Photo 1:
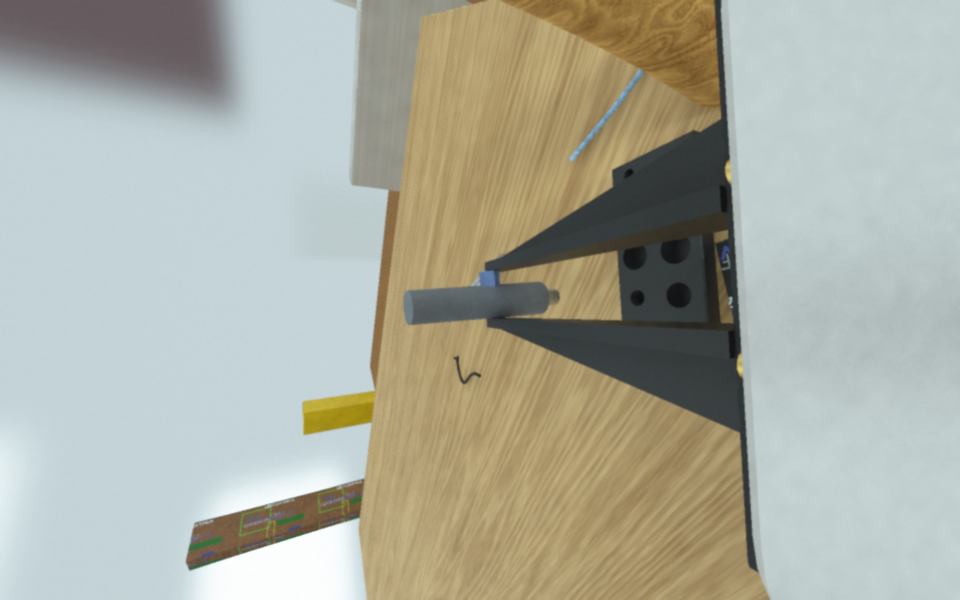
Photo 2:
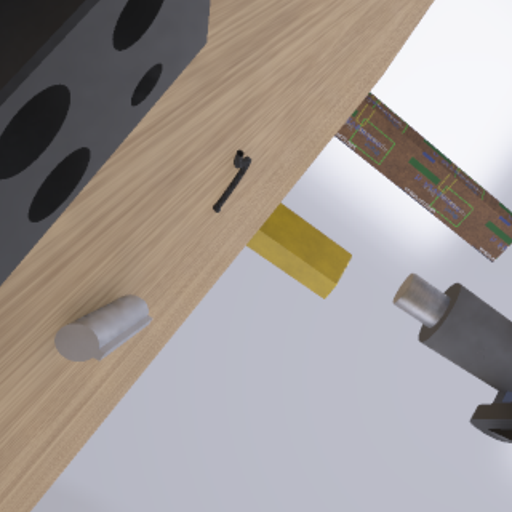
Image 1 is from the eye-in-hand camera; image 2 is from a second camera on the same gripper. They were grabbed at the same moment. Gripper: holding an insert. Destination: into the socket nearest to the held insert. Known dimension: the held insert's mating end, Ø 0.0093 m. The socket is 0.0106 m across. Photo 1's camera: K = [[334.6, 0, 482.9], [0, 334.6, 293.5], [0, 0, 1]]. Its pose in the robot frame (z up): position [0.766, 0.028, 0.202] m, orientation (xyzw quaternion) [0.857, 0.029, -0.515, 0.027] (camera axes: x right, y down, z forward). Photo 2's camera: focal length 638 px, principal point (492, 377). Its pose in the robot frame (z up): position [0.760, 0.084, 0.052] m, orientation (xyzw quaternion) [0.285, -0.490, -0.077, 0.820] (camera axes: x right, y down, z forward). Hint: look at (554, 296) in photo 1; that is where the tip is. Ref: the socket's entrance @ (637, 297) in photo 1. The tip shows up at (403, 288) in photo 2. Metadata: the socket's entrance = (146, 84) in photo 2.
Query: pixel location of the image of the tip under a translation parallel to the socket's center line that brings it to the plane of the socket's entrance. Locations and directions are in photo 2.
(140, 95)
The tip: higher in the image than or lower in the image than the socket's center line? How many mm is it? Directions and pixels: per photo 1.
2.2 mm higher
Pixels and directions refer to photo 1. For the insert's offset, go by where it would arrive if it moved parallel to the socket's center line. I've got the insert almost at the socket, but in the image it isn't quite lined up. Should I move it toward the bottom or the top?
bottom
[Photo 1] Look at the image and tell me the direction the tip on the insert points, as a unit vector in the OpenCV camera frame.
[0.88, -0.06, 0.47]
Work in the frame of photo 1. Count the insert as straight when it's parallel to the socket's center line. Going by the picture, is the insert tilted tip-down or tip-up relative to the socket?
tip-up
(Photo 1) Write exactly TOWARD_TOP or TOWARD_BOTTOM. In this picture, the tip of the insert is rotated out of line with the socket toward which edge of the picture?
TOWARD_TOP
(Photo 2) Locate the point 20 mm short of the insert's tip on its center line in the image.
(467, 331)
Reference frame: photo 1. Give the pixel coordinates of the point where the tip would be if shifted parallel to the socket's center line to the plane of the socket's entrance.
(635, 294)
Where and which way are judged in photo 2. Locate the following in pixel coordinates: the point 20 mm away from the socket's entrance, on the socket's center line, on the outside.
(234, 150)
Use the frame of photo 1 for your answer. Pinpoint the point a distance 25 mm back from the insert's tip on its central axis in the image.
(517, 299)
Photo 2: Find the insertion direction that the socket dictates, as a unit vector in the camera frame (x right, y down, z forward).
[-0.76, -0.54, -0.36]
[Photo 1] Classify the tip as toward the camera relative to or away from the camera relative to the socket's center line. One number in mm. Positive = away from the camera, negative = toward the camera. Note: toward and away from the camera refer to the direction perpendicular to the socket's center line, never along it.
1.5
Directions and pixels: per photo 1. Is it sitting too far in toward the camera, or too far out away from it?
Too far out away from it
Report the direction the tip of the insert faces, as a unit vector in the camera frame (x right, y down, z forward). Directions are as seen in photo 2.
[-0.78, -0.51, -0.37]
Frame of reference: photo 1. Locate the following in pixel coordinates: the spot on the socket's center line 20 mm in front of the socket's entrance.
(615, 298)
